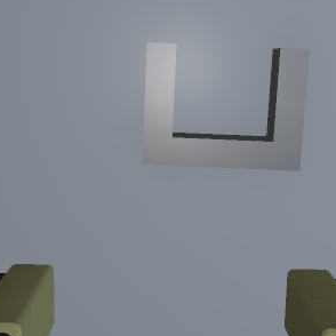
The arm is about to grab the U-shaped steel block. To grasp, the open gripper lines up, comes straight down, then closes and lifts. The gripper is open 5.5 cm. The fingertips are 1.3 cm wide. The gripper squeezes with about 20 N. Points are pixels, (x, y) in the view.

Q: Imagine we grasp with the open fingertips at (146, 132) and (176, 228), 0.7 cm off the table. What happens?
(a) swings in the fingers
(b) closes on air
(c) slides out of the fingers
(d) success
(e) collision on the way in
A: e
